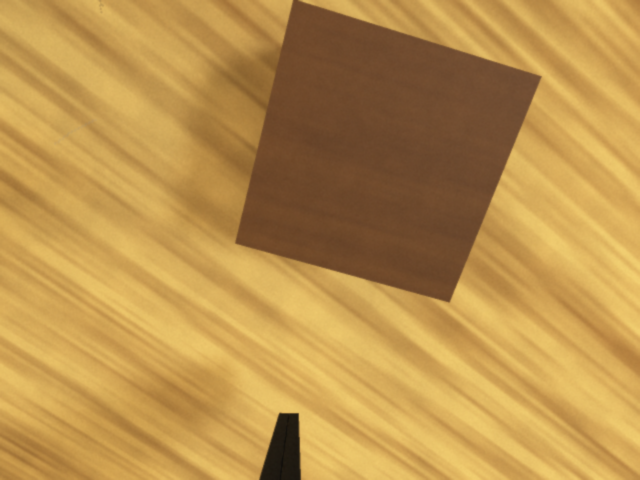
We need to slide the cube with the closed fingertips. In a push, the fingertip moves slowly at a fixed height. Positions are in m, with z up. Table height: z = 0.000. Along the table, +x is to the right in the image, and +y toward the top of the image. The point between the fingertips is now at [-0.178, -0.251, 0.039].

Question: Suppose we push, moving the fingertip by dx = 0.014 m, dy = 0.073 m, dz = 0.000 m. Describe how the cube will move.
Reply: It slides, and turns clockwise by about 15° (seen from above).

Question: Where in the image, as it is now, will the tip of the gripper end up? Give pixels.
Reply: [344, 163]

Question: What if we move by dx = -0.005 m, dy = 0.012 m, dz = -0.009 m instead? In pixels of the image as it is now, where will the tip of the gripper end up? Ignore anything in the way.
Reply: [275, 371]
